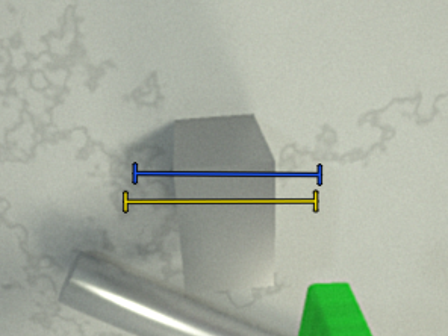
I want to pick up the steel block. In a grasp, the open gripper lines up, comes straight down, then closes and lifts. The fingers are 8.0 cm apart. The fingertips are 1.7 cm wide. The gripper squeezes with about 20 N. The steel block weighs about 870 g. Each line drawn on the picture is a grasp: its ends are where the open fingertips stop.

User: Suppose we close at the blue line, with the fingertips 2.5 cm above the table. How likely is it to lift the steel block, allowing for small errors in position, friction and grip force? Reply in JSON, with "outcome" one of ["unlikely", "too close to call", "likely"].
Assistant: {"outcome": "likely"}
